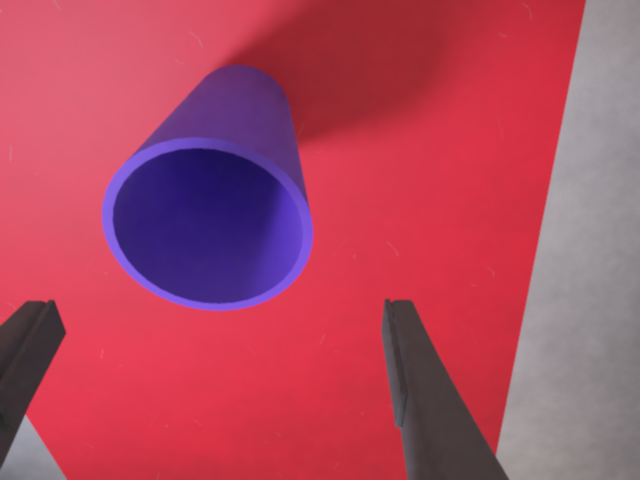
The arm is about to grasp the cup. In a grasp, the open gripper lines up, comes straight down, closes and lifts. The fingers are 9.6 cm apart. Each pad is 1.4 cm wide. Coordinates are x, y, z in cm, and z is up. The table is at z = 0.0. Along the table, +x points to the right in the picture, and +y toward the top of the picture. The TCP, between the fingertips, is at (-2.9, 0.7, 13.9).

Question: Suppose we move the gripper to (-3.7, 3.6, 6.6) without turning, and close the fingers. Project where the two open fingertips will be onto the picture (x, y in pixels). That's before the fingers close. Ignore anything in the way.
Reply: (93, 126) and (346, 127)

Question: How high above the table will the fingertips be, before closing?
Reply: 6.6 cm

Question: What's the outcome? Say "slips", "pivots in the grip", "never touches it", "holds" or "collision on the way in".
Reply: holds

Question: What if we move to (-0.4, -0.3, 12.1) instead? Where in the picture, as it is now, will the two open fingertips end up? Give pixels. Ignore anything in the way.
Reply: (166, 300) and (448, 299)

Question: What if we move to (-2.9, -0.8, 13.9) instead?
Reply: (75, 351) and (379, 350)

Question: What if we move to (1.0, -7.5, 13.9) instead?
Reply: (221, 469) and (467, 467)
